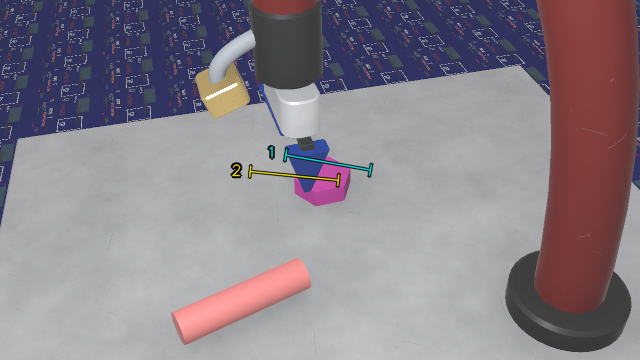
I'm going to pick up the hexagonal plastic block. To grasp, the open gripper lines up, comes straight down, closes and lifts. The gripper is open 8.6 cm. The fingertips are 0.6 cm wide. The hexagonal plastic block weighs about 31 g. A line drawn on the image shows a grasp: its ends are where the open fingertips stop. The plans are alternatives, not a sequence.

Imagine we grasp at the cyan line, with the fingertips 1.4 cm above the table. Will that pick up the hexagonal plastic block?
No

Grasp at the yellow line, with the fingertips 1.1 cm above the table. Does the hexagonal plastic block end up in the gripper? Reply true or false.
false
